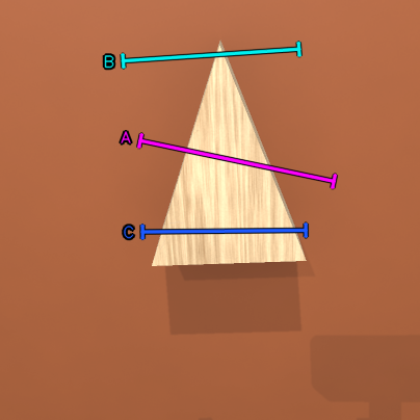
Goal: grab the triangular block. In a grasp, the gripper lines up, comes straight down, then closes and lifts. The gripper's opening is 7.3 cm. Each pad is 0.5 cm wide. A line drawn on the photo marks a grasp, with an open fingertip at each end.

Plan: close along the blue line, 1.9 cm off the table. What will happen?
It's held firmly, and lifts cleanly.
